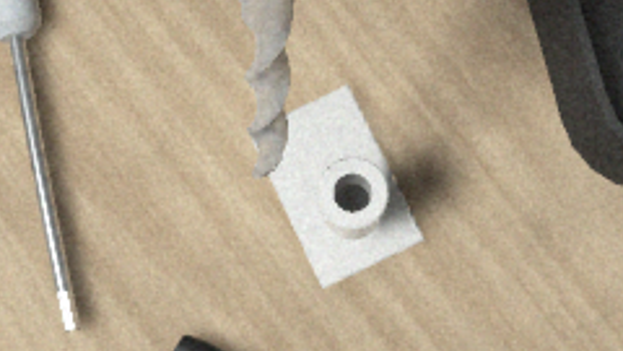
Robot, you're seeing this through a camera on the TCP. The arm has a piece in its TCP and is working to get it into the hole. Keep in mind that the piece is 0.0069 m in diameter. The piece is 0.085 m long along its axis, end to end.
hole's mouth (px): (352, 192)
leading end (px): (267, 164)
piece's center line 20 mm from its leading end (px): (267, 110)
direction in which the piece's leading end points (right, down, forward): [0.00, 0.47, 0.88]
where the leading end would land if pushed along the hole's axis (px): (275, 176)
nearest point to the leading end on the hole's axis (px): (352, 183)
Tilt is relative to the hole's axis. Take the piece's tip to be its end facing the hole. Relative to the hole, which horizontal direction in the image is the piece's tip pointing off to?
Left
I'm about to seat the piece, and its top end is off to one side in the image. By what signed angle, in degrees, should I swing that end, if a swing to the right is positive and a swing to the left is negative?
-4.7°
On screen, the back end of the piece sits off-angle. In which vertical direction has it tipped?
Up
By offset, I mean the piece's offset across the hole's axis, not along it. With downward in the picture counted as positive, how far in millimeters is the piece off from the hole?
-3 mm
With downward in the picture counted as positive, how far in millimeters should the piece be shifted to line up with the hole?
+3 mm
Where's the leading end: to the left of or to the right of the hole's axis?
left
